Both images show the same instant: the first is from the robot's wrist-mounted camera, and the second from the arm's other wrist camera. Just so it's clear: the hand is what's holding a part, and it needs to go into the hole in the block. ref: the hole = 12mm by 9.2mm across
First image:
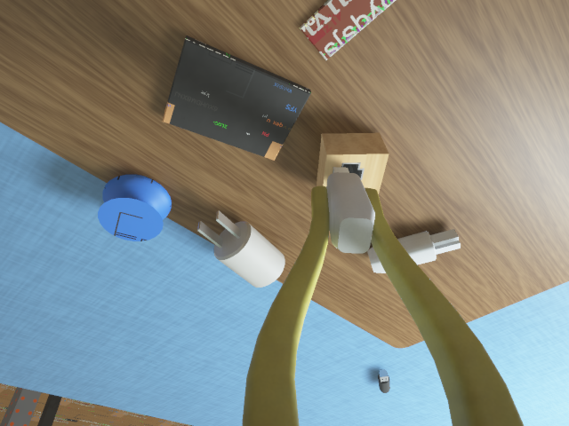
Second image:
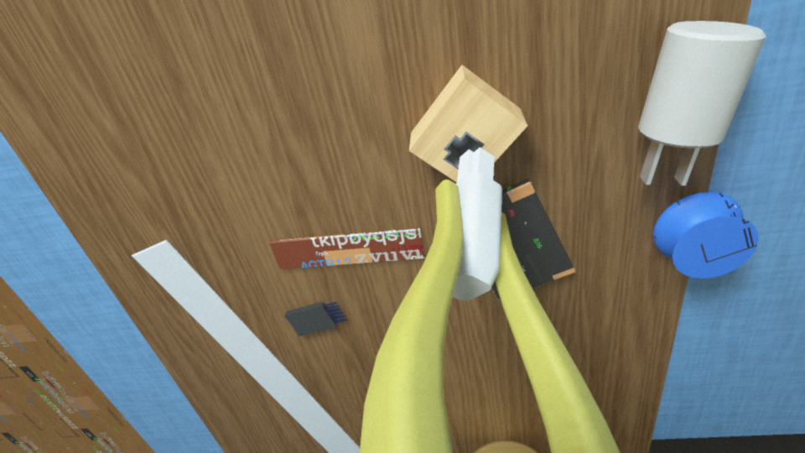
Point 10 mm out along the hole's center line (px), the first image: [353, 188]
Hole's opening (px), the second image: [463, 151]
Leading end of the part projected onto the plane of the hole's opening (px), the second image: [475, 157]
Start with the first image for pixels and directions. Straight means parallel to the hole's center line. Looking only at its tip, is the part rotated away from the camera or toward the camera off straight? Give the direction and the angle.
Away from the camera, 19°
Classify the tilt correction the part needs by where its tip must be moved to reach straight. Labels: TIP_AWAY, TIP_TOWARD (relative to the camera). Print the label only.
TIP_TOWARD
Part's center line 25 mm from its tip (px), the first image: [345, 201]
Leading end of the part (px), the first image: [338, 179]
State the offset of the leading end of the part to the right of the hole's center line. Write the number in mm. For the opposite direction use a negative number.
-5.1
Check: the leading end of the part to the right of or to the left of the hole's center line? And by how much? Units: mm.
5.1 mm left
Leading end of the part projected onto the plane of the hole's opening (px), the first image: [338, 176]
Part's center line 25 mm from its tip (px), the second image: [471, 213]
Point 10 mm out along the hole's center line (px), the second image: [464, 164]
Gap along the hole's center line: 2.1 mm
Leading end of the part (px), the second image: [476, 160]
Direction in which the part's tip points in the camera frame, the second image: [0.16, -0.78, 0.60]
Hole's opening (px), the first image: [349, 174]
